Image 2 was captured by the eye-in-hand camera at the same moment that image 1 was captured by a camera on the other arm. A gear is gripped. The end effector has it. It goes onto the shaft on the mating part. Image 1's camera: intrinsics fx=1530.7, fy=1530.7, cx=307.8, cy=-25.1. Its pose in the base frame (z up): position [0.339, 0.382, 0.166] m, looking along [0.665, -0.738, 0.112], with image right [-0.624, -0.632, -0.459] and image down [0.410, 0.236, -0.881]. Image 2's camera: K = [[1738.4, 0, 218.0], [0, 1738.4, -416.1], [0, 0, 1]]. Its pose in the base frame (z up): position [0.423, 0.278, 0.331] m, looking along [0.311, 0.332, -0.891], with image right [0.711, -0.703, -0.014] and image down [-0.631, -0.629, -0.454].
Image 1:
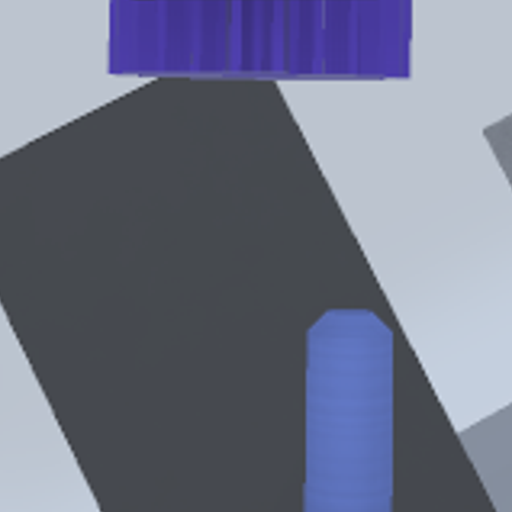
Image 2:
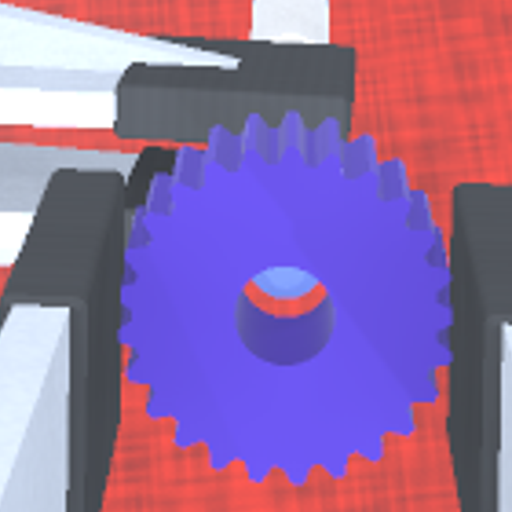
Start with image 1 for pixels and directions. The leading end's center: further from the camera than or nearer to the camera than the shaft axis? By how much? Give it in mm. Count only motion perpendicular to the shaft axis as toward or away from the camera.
0.3 mm further
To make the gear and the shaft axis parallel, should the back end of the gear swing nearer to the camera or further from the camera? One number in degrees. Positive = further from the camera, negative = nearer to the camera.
0
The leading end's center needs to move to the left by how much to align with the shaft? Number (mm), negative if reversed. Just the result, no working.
-8.3
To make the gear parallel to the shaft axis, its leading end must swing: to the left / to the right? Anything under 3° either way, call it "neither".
neither
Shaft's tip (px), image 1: (350, 311)
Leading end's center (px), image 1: (260, 76)
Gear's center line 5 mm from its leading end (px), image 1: (261, 20)
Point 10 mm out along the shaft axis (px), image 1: (351, 195)
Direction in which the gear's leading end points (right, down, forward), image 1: [-0.01, 1.00, -0.09]
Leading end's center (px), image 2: (285, 270)
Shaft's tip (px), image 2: (285, 267)
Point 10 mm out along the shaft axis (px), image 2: (284, 313)
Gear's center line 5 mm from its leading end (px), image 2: (285, 296)
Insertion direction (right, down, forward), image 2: [0.05, -0.02, 1.00]
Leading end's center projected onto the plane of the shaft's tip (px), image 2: (287, 181)
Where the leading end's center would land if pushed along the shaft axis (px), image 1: (256, 309)
